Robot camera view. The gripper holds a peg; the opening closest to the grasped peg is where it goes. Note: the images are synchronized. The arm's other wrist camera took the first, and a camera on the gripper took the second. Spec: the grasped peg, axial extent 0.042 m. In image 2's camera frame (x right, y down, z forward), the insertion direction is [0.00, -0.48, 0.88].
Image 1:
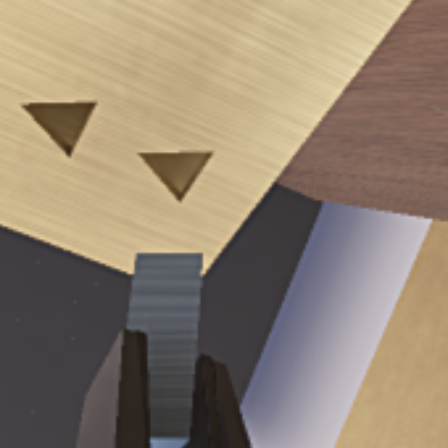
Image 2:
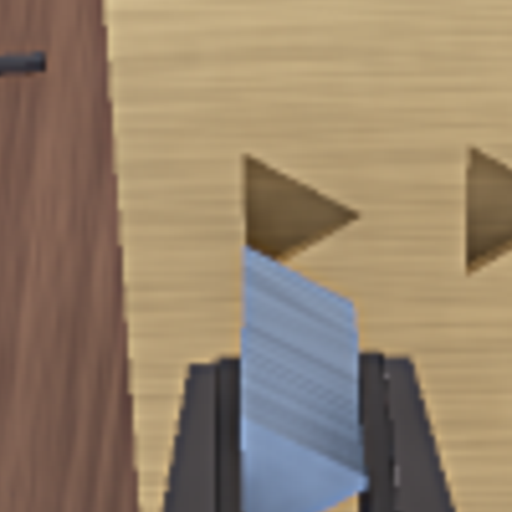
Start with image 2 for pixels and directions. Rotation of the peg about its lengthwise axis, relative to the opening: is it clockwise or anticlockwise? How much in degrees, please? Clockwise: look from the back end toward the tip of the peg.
0 deg
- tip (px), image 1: [170, 266]
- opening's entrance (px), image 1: [177, 169]
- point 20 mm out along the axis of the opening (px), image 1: [170, 239]
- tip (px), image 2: [281, 304]
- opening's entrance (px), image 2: [284, 218]
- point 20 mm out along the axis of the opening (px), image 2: [287, 278]
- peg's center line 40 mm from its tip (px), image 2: [287, 473]
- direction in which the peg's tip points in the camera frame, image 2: [0.00, -0.48, 0.88]
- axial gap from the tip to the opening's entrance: 27.2 mm
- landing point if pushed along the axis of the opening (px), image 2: [278, 219]
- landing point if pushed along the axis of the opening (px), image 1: [180, 170]
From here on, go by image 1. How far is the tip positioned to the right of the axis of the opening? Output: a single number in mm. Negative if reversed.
+0.7
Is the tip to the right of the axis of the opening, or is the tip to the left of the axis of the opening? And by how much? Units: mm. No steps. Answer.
right, 0.7 mm
